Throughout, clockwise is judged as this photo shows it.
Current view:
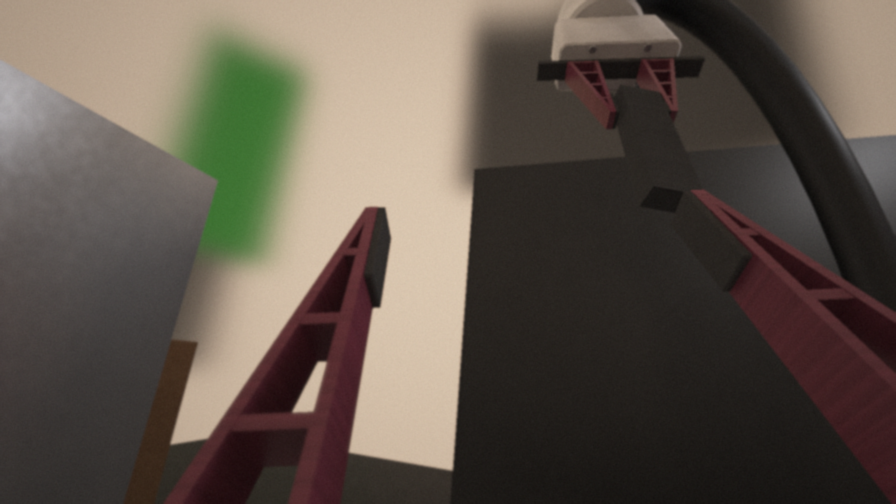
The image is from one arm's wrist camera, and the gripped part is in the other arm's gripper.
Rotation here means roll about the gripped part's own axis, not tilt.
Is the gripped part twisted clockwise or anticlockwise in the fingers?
clockwise
